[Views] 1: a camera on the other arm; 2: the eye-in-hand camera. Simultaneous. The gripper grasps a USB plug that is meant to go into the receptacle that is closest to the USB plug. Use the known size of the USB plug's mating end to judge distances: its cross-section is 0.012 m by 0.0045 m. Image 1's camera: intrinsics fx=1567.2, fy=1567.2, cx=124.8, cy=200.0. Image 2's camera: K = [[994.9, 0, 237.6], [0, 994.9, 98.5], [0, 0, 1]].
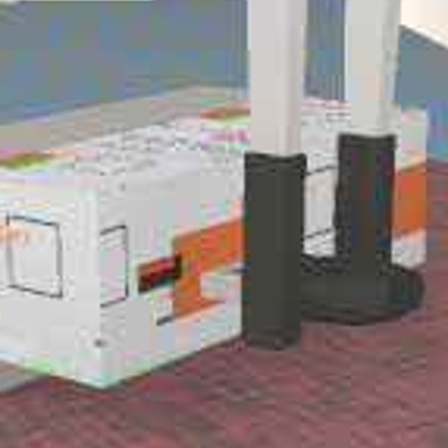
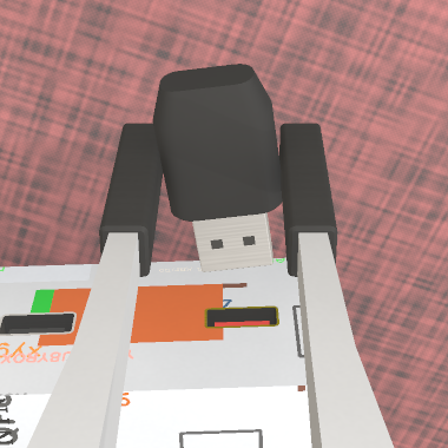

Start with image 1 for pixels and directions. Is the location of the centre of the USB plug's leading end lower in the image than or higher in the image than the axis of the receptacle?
Higher
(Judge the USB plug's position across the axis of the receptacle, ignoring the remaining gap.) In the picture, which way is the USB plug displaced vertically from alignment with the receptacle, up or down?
Up
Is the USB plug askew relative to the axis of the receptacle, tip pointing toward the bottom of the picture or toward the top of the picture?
Down
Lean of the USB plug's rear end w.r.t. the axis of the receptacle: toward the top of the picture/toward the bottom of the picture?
Up
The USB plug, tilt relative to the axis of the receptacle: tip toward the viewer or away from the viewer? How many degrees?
5.0 degrees toward
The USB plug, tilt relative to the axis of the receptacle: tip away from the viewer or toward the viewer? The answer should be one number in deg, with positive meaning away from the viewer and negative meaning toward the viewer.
-5.0
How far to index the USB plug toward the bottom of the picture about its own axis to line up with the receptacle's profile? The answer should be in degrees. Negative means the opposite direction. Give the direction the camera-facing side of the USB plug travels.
+1.3
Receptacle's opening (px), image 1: [160, 273]
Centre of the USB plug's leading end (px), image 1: [218, 278]
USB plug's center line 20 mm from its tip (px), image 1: [320, 288]
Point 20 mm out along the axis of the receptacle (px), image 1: [250, 291]
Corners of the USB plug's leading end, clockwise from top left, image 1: [199, 272], [235, 259], [236, 284], [200, 298]
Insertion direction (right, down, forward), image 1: [-0.75, -0.13, 0.65]
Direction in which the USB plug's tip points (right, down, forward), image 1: [-0.82, -0.05, 0.57]
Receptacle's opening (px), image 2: [241, 317]
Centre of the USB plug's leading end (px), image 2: [237, 260]
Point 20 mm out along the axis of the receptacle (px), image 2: [239, 220]
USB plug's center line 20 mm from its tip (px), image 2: [220, 162]
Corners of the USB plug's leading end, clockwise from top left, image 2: [202, 256], [272, 248], [273, 265], [201, 273]
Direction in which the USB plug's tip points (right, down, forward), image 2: [0.13, 0.86, 0.49]
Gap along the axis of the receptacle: 1.3 cm
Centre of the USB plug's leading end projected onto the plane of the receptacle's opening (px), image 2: [239, 321]
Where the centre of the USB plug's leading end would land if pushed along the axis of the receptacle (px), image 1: [162, 267]
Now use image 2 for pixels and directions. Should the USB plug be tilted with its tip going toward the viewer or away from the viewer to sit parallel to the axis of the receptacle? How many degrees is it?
3.3 degrees toward
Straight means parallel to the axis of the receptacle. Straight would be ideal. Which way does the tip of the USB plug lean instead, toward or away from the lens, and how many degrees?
Away from the lens, 3.3°
